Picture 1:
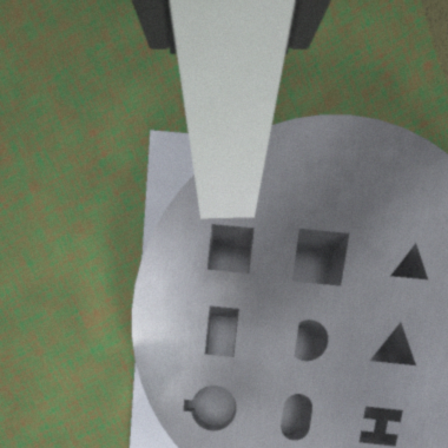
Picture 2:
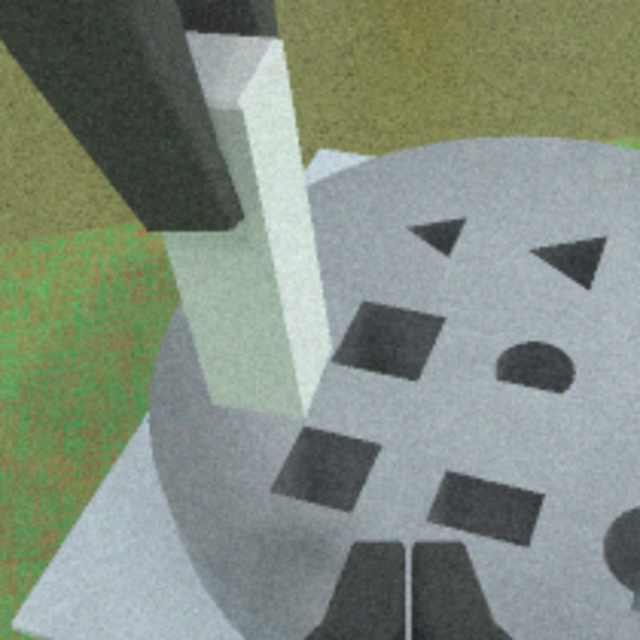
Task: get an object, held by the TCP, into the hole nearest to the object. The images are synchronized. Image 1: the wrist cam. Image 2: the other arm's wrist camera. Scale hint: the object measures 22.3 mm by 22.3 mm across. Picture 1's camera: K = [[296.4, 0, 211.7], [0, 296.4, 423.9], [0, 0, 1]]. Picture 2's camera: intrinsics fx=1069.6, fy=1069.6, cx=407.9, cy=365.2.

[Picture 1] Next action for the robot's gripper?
Roll the object 6.1° clockwise, as seen from its rear end. Move the object 2.4 mm right and 8.1 mm closer to the camera. Then guide it straight in.
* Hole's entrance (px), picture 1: (230, 249)
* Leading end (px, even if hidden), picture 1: (227, 190)
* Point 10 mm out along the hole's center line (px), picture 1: (230, 240)
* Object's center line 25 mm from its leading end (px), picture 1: (228, 141)
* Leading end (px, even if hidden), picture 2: (274, 378)
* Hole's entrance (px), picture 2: (326, 467)
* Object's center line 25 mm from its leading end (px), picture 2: (257, 303)
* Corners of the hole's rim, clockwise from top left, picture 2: (303, 425), (382, 444), (351, 513), (268, 491)
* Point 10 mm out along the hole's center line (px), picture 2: (322, 444)
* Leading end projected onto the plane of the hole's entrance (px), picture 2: (294, 469)
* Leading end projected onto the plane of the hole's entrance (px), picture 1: (226, 232)
